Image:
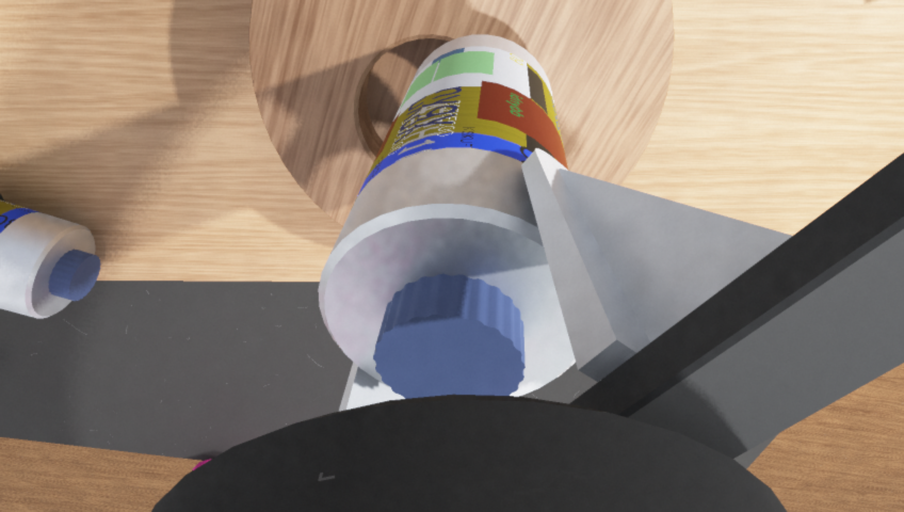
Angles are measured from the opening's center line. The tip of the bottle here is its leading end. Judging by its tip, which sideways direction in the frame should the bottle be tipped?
Left
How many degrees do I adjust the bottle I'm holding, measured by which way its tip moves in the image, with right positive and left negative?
-5°
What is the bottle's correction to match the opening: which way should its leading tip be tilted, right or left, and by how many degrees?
Left, 5 degrees
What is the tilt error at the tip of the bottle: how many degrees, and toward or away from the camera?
6° toward the camera
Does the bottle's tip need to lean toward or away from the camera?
It needs to lean away from the camera.
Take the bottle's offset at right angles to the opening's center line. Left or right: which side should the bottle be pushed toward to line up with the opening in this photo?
left
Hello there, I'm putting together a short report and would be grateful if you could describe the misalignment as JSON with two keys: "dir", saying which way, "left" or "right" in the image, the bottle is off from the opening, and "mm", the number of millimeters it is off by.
{"dir": "right", "mm": 23.5}
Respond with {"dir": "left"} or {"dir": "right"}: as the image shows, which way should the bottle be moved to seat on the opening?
{"dir": "left"}
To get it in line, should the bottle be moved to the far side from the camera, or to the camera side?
To the far side from the camera, 10.5 mm.
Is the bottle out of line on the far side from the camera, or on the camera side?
On the camera side, 10.5 mm.
